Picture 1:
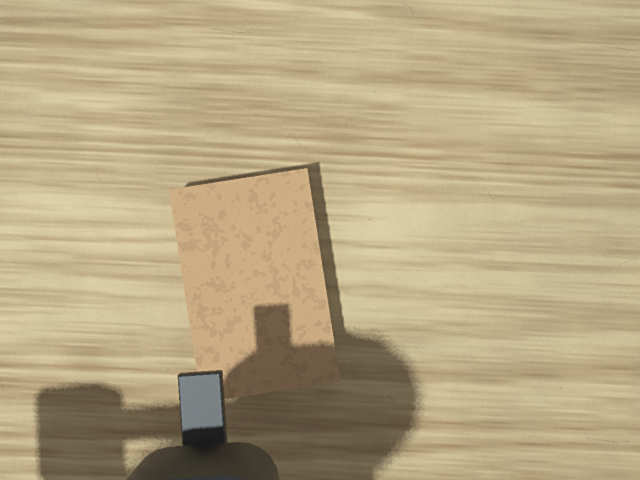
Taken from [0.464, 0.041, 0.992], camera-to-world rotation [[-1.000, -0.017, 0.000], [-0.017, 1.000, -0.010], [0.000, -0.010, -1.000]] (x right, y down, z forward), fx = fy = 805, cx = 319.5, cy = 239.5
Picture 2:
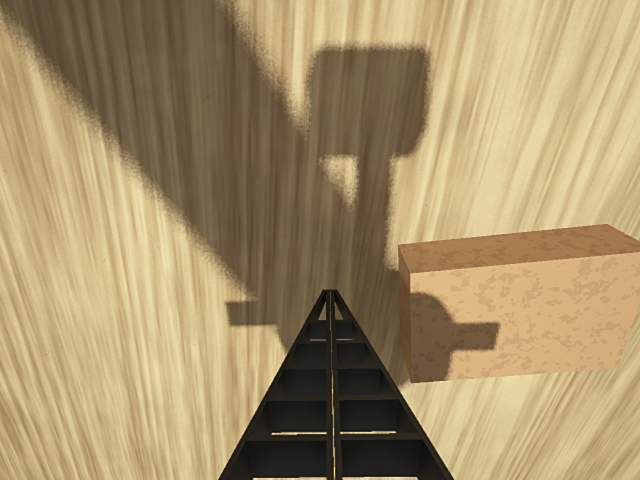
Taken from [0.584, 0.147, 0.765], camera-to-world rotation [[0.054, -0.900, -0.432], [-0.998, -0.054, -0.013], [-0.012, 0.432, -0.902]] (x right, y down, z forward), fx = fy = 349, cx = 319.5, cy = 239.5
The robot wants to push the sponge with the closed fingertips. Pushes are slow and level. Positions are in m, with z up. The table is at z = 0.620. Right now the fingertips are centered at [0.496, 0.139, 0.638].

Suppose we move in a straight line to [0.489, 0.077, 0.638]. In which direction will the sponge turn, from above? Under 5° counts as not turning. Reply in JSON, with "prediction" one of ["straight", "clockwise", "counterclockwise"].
{"prediction": "straight"}

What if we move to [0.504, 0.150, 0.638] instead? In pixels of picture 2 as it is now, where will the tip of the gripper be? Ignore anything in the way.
[305, 277]

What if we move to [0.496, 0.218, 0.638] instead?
[149, 284]

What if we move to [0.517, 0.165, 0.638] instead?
[269, 250]

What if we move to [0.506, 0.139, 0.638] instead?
[331, 276]

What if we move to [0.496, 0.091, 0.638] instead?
[438, 299]

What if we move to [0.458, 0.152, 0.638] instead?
[297, 358]
